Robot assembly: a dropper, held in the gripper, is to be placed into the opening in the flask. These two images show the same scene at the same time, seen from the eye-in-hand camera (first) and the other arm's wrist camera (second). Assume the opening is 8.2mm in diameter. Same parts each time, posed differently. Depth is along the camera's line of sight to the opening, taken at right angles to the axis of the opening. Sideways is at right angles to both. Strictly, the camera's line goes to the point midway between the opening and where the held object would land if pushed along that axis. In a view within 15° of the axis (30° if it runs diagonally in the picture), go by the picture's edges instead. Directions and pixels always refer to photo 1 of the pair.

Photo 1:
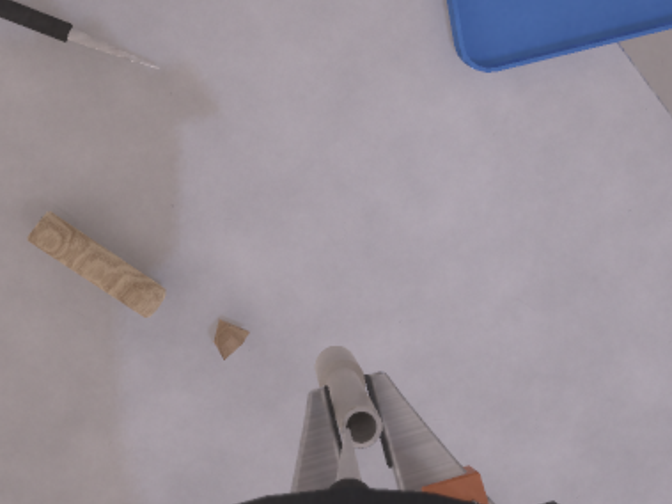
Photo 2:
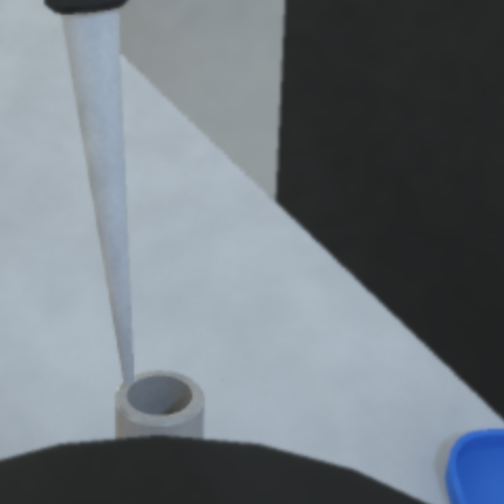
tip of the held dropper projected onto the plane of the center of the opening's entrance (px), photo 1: (347, 429)

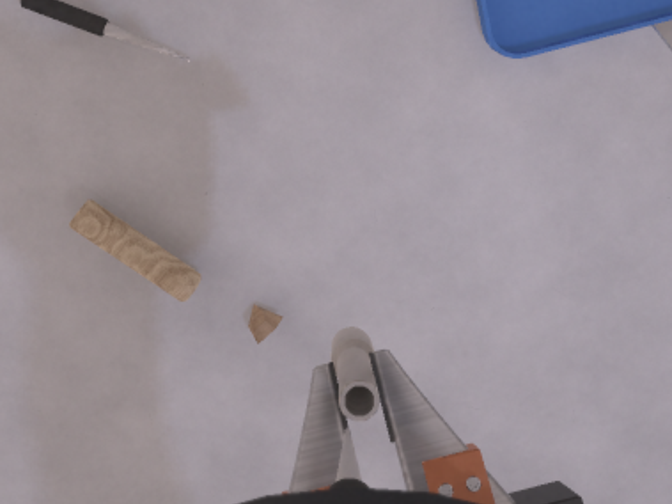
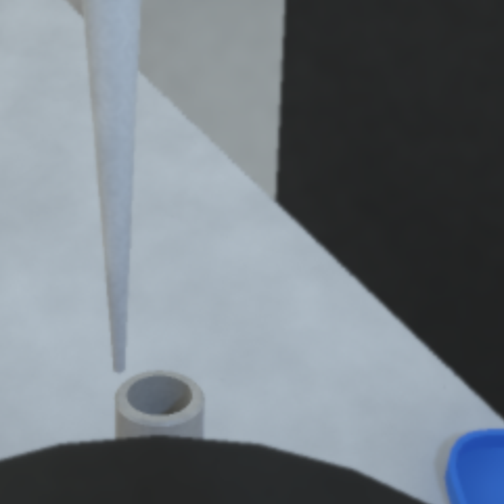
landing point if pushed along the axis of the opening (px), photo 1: (347, 423)
